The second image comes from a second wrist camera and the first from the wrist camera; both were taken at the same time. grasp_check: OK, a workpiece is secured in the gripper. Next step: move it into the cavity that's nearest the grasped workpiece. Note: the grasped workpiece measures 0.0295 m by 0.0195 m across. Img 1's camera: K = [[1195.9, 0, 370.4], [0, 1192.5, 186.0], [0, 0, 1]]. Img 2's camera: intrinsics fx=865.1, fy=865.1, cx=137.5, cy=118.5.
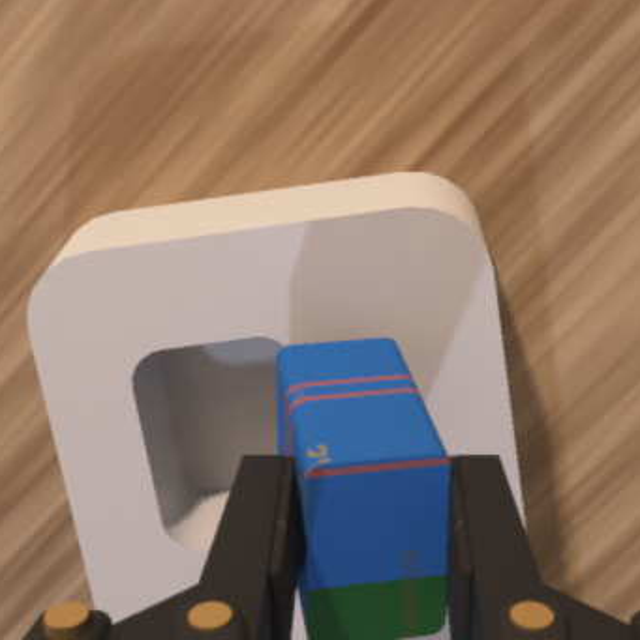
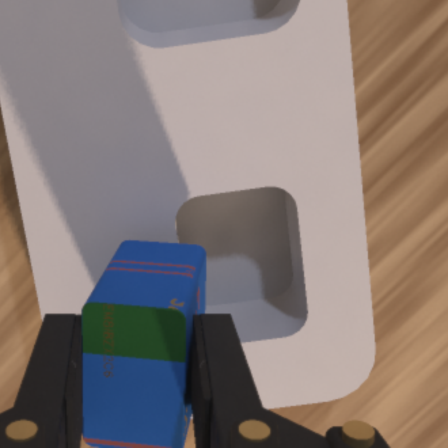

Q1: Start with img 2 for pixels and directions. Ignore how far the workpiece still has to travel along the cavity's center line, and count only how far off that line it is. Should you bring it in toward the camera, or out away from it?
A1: In toward the camera

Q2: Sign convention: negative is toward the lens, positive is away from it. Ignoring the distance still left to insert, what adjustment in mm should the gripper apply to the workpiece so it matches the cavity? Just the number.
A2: -3.6

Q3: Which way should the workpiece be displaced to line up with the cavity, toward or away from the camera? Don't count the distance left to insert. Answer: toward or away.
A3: toward

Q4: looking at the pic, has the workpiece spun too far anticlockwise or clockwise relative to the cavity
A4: clockwise

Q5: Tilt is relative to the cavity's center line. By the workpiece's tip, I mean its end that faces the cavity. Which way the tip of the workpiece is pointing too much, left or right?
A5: It points too much to the right.

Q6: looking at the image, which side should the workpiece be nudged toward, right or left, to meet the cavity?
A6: right

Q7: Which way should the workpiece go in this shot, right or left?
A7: It should go right.

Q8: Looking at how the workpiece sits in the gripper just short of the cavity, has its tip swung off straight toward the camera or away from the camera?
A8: Its tip has swung 5° away from the camera.
